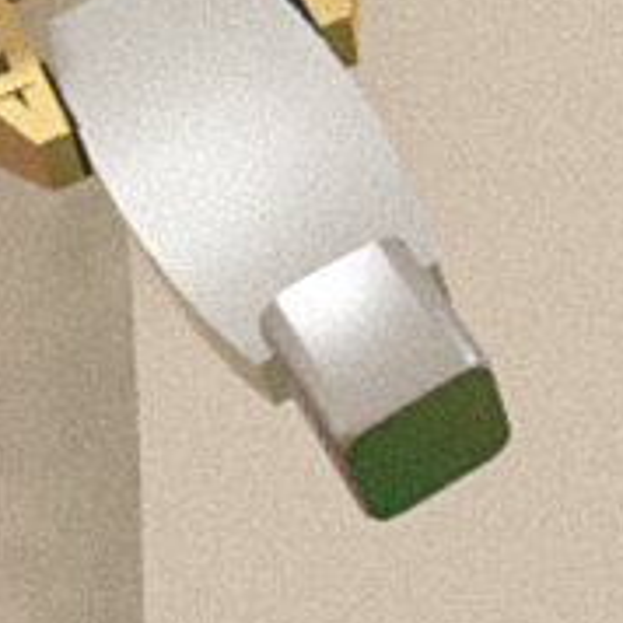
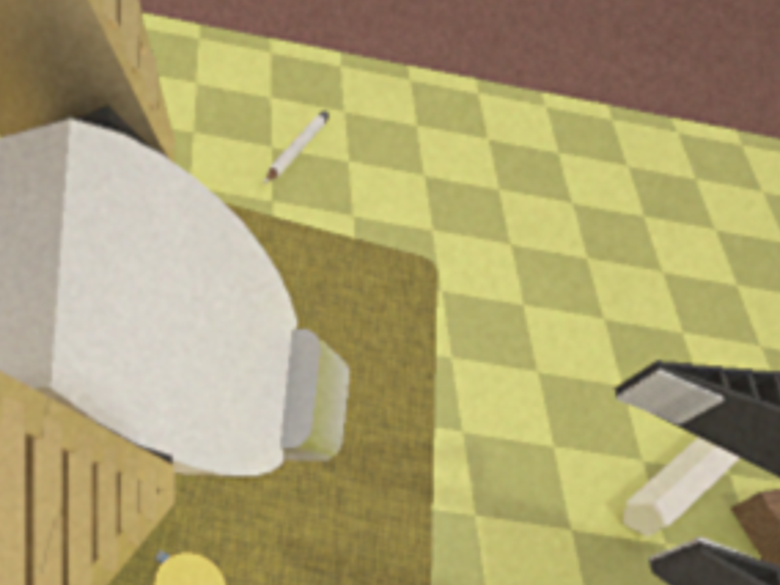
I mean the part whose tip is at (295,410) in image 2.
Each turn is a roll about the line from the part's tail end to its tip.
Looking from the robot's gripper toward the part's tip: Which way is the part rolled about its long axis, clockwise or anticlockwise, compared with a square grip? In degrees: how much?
7° clockwise
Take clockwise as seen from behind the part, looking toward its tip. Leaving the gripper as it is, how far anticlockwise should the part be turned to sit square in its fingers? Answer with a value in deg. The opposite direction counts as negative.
+7
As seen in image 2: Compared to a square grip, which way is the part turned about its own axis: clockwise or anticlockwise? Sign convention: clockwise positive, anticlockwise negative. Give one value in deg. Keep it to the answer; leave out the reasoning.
+7
